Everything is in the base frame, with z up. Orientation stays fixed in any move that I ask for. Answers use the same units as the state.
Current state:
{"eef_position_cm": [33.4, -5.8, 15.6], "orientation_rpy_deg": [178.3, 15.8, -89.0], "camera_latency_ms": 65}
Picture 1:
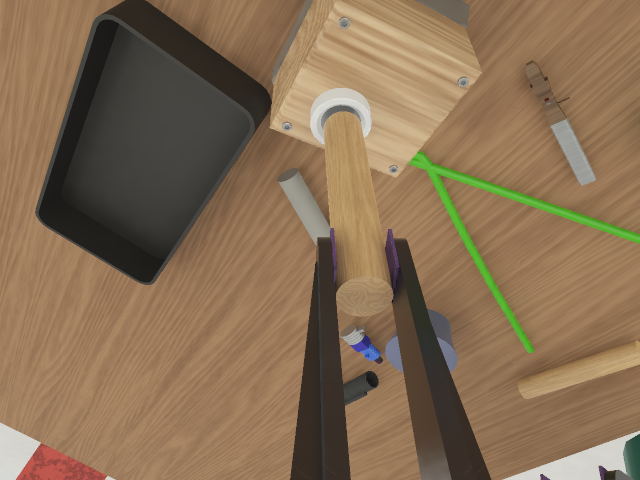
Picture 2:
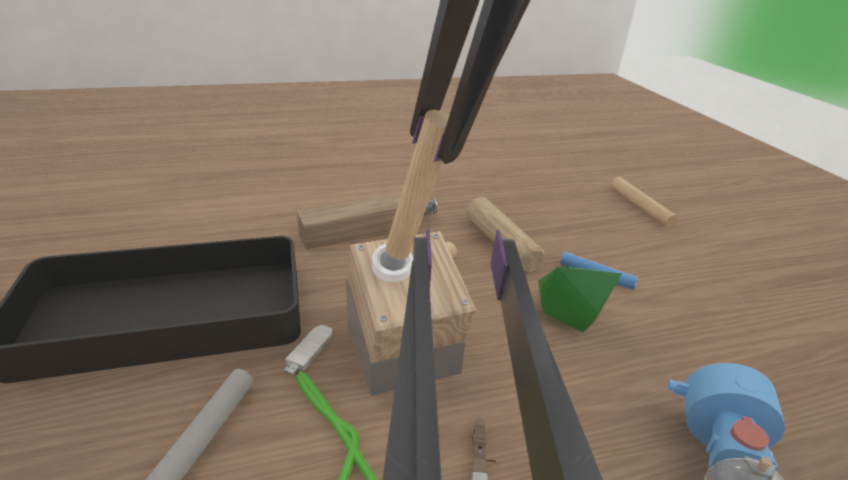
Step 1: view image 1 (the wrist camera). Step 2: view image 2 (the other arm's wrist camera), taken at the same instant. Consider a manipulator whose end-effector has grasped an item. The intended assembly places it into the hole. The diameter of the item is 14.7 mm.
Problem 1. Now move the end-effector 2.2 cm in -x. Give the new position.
[31.2, -5.8, 15.6]
